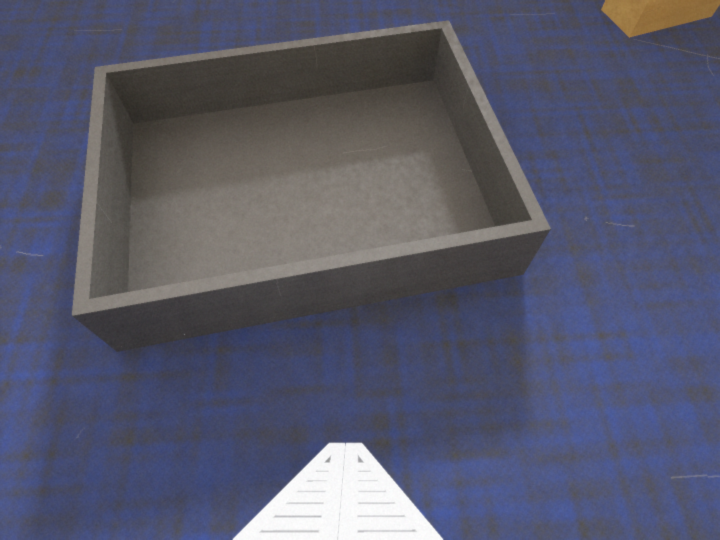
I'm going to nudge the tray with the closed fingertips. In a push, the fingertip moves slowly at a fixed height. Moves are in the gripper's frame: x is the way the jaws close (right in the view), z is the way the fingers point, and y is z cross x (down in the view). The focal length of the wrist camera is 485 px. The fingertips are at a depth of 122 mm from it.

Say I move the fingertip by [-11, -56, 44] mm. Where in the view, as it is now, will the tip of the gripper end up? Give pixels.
[314, 225]

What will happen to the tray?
It slides along with almost no turn.

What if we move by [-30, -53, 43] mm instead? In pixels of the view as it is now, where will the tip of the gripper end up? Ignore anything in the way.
[256, 235]
